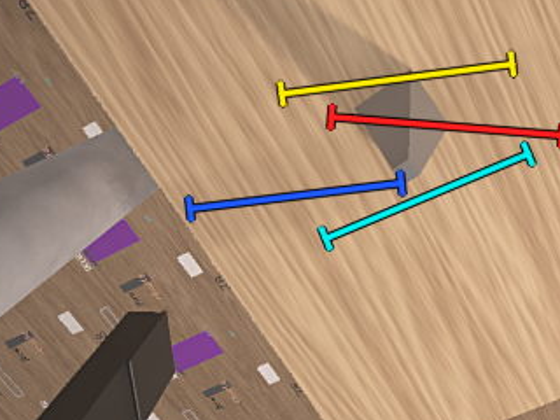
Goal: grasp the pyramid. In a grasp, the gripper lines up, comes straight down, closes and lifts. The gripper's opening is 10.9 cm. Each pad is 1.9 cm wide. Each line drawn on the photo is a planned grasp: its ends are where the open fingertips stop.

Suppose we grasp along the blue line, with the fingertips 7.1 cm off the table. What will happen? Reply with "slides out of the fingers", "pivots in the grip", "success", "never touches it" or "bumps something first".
bumps something first
